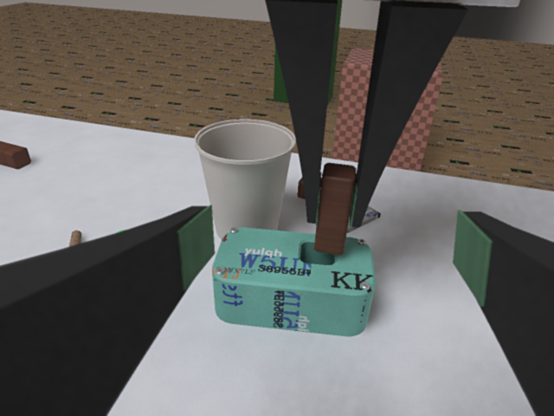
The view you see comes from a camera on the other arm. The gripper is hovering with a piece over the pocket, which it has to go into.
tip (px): (329, 245)
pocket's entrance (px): (317, 251)
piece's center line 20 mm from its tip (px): (333, 213)
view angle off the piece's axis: 52.1°
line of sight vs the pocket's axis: 51.0°
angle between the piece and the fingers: 2.3°
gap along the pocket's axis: 3.8 mm
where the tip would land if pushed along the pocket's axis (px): (328, 250)
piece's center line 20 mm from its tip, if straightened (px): (333, 213)
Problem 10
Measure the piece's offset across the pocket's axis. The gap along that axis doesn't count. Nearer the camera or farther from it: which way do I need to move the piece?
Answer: Nearer the camera.
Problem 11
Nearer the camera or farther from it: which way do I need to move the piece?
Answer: Nearer the camera.
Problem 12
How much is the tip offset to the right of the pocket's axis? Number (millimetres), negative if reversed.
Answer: +5.5
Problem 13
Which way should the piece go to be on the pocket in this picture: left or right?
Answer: left
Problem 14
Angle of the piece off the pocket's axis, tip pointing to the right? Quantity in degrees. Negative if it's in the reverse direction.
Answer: -0.6
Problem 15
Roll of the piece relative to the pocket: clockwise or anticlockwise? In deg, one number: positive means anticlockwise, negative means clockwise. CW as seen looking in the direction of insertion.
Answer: -4.1
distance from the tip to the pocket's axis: 5.8 mm
